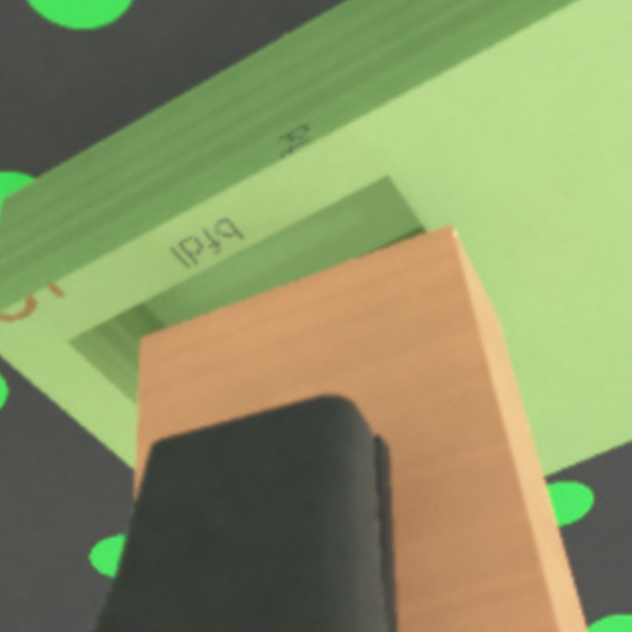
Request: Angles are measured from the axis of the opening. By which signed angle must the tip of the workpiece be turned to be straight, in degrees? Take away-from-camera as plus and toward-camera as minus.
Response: +6°

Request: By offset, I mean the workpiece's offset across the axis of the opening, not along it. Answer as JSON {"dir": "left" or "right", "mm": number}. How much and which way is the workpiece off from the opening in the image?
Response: {"dir": "right", "mm": 4}

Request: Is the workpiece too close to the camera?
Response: Yes.

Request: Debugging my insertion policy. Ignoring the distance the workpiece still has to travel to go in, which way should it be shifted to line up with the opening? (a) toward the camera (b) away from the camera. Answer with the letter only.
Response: b

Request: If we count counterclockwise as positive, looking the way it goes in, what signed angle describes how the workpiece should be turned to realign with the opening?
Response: 6°

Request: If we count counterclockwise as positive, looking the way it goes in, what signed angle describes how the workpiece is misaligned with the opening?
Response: -6°

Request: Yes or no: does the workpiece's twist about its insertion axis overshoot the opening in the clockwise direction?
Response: Yes
